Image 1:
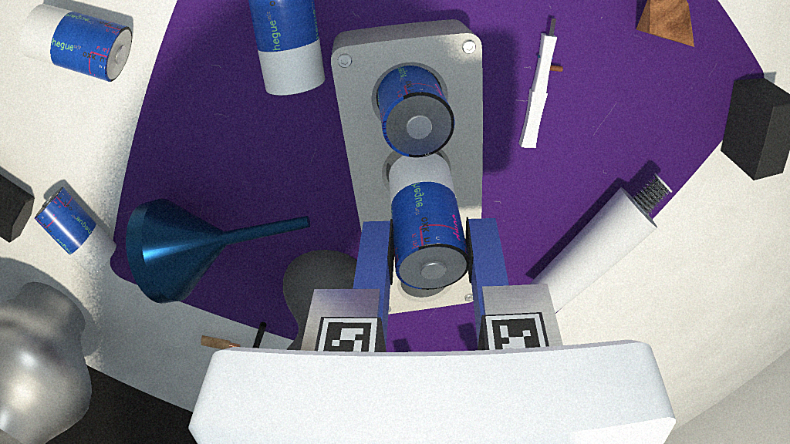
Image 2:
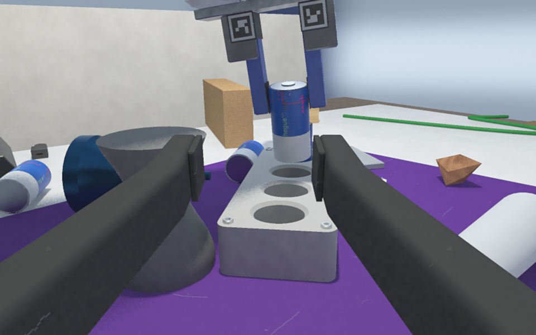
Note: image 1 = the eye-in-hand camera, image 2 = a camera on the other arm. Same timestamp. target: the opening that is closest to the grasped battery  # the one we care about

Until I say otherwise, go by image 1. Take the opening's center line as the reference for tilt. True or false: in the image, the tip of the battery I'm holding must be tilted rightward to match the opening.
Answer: False
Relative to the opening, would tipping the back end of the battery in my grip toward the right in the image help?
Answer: Yes
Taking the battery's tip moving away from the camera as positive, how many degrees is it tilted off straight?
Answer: -8°
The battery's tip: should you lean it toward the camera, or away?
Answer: away
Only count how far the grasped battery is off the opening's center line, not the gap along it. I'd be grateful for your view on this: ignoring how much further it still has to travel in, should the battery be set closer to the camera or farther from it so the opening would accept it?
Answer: farther
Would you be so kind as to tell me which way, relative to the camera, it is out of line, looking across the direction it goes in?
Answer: Toward the camera
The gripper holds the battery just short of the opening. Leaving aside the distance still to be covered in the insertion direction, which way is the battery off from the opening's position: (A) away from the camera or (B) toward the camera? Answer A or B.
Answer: B
